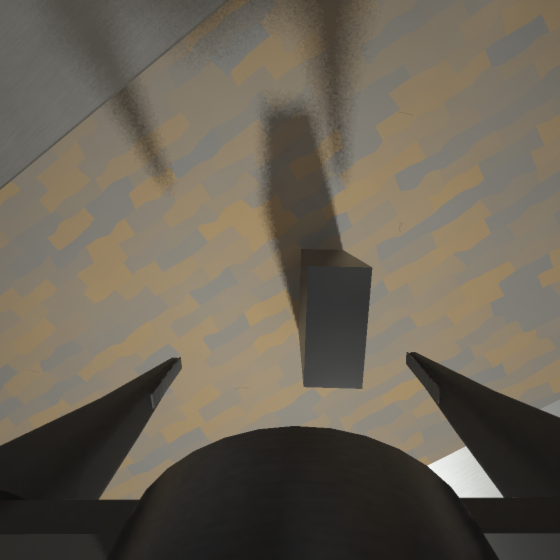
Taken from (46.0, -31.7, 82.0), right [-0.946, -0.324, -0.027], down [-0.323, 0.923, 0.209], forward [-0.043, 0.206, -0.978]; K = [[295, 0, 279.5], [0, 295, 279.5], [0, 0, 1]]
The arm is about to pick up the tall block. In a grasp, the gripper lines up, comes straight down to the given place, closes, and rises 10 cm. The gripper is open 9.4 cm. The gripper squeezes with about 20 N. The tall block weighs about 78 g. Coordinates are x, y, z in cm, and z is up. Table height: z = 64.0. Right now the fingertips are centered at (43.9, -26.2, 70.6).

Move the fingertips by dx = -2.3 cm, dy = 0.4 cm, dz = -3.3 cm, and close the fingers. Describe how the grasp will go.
It's held firmly, and lifts cleanly.
